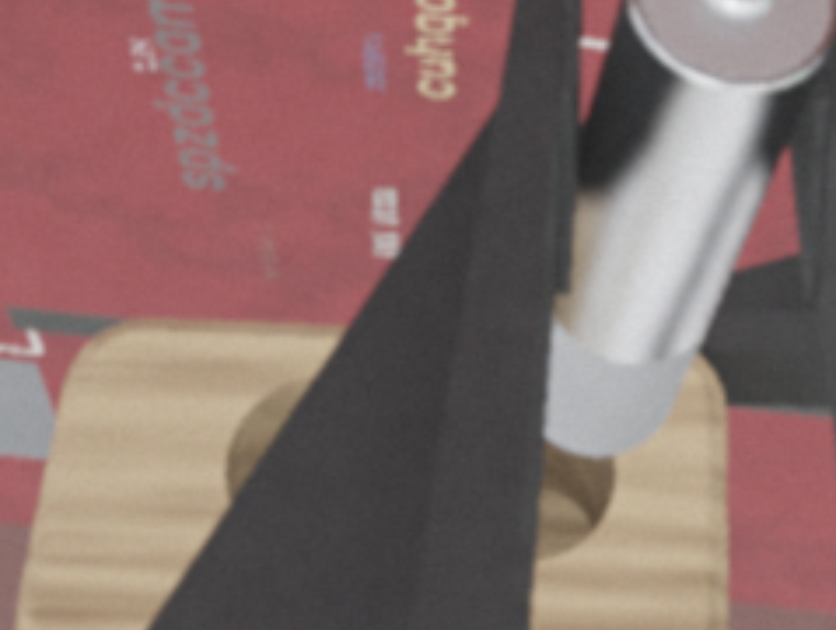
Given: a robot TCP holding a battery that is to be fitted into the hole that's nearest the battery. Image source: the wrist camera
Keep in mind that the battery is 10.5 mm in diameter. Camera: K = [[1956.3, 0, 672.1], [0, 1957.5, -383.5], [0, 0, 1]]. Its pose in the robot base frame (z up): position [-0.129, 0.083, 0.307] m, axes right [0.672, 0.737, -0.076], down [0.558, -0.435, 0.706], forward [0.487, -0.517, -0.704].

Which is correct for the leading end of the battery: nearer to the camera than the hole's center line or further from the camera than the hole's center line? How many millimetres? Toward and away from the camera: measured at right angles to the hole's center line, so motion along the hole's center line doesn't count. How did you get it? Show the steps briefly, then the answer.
Tip at (595, 374), hole at (533, 471)
Gap along the axis ≈ 16.6 mm
Pushed straight in, it lands at (584, 458)
Its miss has a component of 17.3 px further from the camera
Scale that way ≈ 14.92 px/mm
Offset = 17.3 / 14.92 = 1.2 mm
Answer: 1.2 mm further

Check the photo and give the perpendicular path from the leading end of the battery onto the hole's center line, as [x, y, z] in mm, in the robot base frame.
[-2.4, -2.4, 1.2]

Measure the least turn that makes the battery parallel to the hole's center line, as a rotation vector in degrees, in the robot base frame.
[4, 3, 6]

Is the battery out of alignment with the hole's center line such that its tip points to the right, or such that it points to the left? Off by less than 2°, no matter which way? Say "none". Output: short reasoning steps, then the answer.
Tip at (595, 374)
30 mm back along its center line: (681, 137)
If it were straight, that would be at (622, 170)
The difference has a component of 57.1 px to the right
At about 19.03 px/mm, that's 57.1 / 19.03 = 3.0 mm
Its tail end leans asin(3.0 / 30) = 6° that way, so its tip points to the left
Answer: Left

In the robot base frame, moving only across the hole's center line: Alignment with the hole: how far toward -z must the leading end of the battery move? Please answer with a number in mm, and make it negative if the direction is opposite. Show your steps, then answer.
Move to the right ≈ -3.4 mm, along [0.73, 0.68, -0.01]
Move further from the camera ≈ -1.2 mm, along [-0.06, 0.04, -1.00]
z: -3.4 × -0.01 + -1.2 × -1.0 = 1.2 mm
Answer: -1.2

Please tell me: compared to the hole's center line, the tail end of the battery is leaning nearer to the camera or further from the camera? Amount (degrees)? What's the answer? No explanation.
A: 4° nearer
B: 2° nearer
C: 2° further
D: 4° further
D

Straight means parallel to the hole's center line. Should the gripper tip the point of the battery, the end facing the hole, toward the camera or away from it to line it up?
Away from it

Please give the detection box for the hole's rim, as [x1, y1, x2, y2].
[450, 387, 616, 560]

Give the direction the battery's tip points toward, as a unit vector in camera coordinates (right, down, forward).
[-0.18, 0.69, 0.70]

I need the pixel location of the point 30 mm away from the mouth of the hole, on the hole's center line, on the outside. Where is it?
(545, 307)

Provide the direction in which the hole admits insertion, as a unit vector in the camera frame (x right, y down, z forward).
[-0.08, 0.65, 0.76]
